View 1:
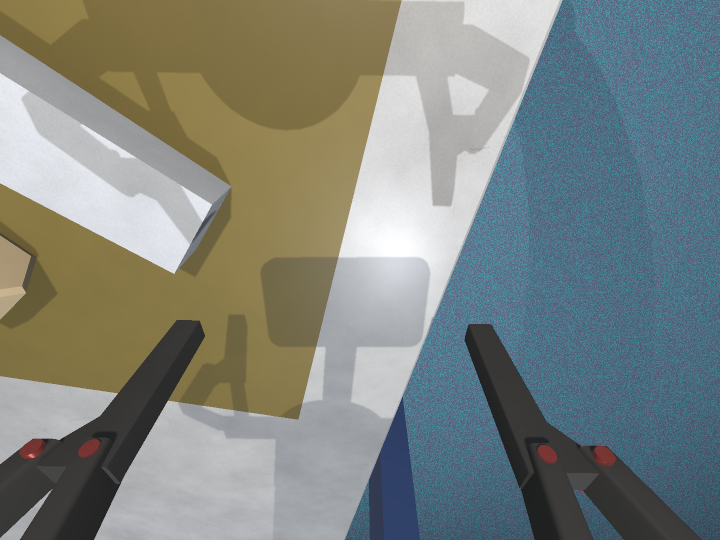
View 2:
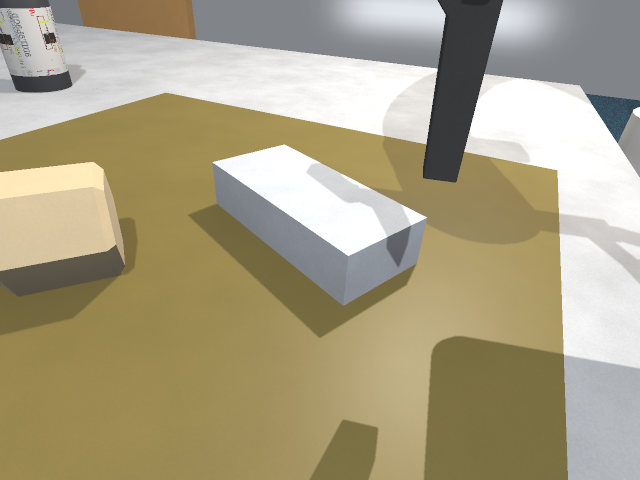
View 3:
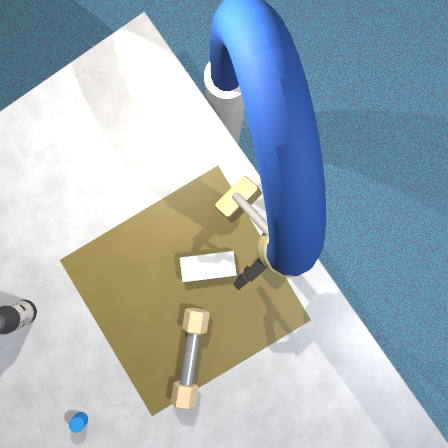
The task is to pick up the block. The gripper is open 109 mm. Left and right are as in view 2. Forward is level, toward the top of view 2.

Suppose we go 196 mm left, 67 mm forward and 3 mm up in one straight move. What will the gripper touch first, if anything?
Nothing
